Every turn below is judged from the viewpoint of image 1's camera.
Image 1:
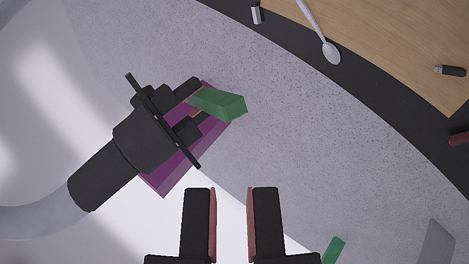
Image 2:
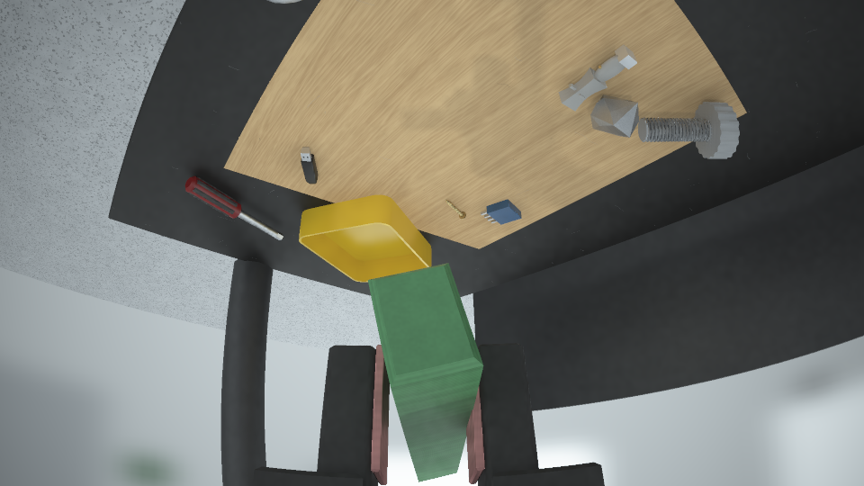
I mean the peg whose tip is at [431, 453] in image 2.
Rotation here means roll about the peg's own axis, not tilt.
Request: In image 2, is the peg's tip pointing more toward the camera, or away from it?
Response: away
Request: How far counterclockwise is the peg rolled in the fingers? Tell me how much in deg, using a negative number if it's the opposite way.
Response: -13
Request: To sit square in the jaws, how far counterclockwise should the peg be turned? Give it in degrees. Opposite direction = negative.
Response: +13
